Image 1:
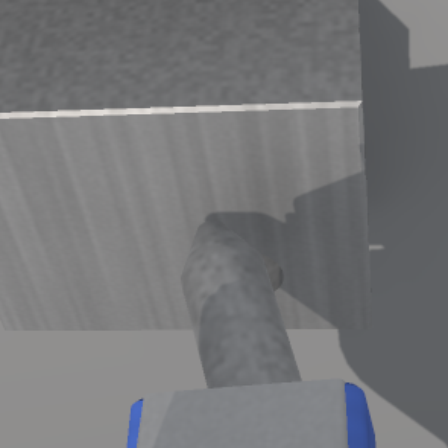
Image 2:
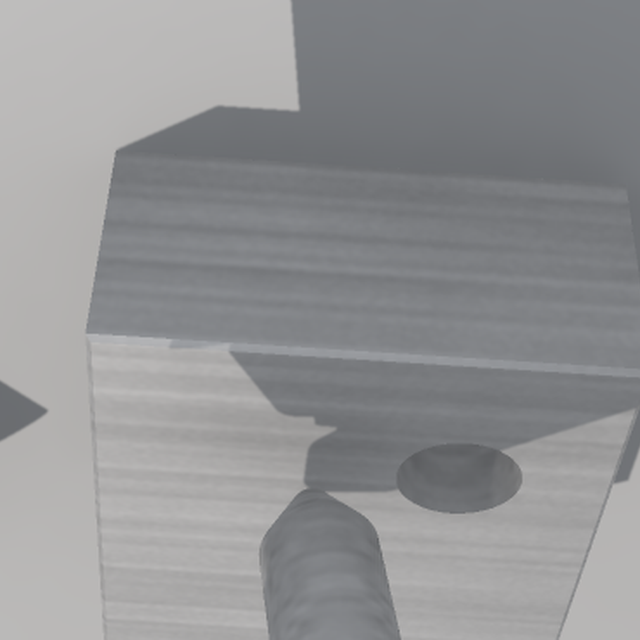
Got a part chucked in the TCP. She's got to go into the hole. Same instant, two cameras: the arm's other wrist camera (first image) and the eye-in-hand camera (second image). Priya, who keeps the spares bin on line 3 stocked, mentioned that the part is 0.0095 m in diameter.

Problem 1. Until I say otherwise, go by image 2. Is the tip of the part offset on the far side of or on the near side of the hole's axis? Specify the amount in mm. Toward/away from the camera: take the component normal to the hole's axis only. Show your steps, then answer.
Image 2: leading end at (310, 502), hole at (458, 479)
Image 1: leading end at (209, 227), hole at (241, 275)
Let g be the gap along the axis, d the offset away from image 2's camera, and s the offset to the right in image 2
s ≈ -12.0 mm
In image 2 it looks 1.6 mm out along the axis: 0.84 g + 0.54 d + 0.03 s = 1.6
In image 1 it looks -3.9 mm across the axis (right is positive): -0.97 d + 0.23 s = -3.9
Solving: g = 1.6 mm, d = 1.2 mm
Final answer: far side, 1.2 mm
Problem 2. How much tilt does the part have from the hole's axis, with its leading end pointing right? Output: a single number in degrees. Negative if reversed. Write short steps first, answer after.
Leading end at (310, 502)
10 mm back along its center line: (326, 591)
If it were straight, that would be at (306, 616)
The difference has a component of 20.6 px right
At about 13.13 px/mm, that's 20.6 / 13.13 = 1.6 mm
Its tail end leans asin(1.6 / 10) = 9° that way, so its leading end points left
Final answer: -9
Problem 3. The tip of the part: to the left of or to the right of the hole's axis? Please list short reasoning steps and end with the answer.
Leading end at (310, 502), hole at (458, 479)
Gap along the axis ≈ 1.6 mm
Pushed straight in, it lands at (311, 485)
Its miss has a component of 147.5 px left
Scale that way ≈ 12.32 px/mm
Offset = 147.5 / 12.32 = 12.0 mm
Final answer: left
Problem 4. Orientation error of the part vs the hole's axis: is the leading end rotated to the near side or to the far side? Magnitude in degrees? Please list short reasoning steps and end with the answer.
If it were straight, the part would be seen about 58° from end-on
It's seen about 41° from end-on
Its tail end leans 58 - 41 = 17° to the near side, so its leading end points to the far side
Final answer: far side, 17 deg
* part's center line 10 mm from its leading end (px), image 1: (232, 306)
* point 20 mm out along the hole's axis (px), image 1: (232, 433)
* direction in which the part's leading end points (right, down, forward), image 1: [-0.25, -0.73, 0.64]
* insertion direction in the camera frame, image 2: [0.04, -0.70, 0.71]
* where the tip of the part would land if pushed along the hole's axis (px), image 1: (210, 216)
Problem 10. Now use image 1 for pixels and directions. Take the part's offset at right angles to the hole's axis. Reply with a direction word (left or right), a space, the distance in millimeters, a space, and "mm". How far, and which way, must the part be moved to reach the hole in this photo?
right 4.2 mm
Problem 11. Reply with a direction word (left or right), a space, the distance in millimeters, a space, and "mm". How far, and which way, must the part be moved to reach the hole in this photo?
right 4.2 mm
